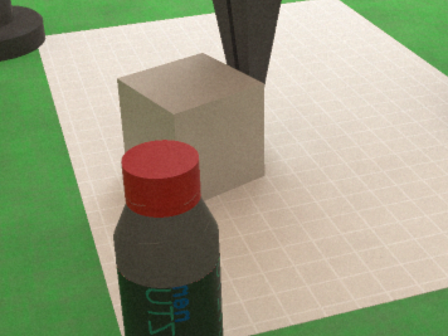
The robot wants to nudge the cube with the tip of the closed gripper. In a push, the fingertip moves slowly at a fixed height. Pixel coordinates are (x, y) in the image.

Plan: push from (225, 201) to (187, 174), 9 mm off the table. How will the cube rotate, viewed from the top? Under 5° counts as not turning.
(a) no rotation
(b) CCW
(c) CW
c
